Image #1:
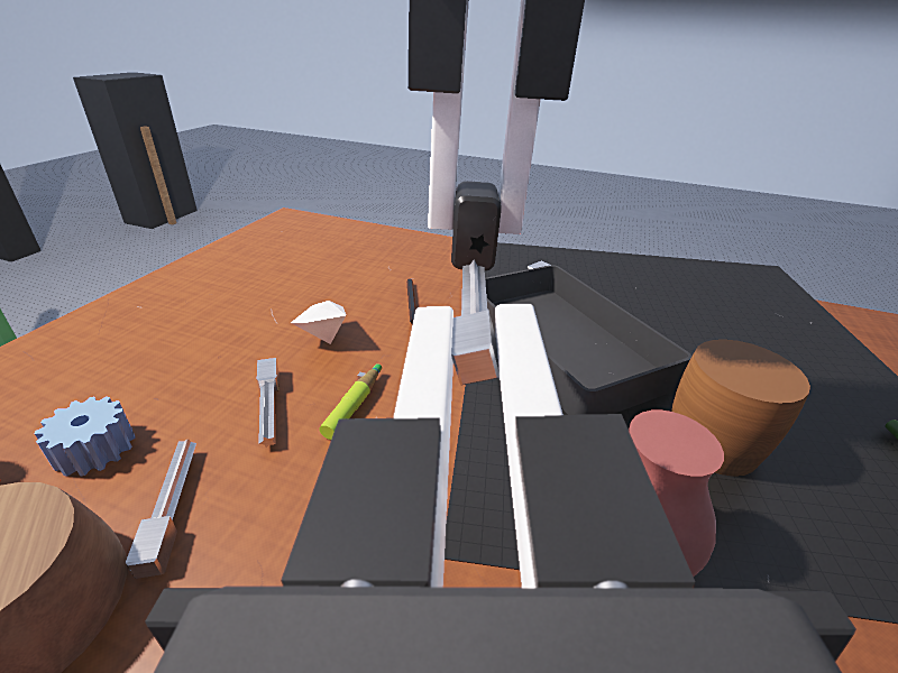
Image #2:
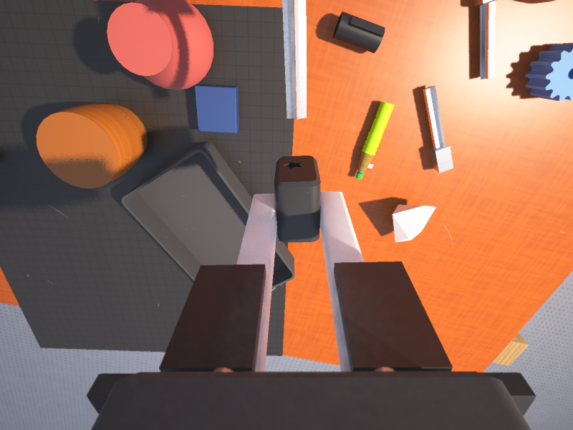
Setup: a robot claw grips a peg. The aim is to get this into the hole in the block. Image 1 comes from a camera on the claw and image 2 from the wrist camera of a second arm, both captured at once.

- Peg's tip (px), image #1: (473, 269)
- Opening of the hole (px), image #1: (478, 244)
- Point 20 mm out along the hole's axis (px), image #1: (479, 258)
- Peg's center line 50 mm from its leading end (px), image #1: (474, 322)
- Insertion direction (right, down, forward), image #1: [0.04, -0.50, 0.87]
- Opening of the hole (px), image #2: (293, 164)
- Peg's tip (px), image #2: (296, 117)
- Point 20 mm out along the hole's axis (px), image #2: (291, 126)
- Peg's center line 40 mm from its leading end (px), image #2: (294, 21)
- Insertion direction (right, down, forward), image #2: [0.05, 0.86, 0.51]
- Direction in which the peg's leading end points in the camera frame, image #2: [0.05, 0.86, 0.51]
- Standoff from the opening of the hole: 23.1 mm
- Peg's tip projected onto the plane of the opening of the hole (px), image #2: (297, 161)
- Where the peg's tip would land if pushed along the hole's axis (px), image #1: (472, 252)
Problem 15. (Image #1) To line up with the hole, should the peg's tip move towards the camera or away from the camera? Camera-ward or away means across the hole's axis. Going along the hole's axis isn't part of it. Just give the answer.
Towards
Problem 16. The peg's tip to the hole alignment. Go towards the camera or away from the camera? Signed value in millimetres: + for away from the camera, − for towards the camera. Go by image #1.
-3.9
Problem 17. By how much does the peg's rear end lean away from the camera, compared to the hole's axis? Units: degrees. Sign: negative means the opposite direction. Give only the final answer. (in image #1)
0
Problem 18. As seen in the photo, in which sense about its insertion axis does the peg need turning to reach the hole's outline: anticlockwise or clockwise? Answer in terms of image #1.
clockwise
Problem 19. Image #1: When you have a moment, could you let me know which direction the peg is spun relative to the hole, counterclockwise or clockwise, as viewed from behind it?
Counterclockwise
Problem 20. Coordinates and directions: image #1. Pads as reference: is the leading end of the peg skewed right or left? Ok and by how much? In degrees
0°
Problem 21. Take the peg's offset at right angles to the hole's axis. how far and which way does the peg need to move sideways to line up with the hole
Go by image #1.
3.1 mm right
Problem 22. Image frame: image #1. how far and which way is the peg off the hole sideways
3.1 mm left
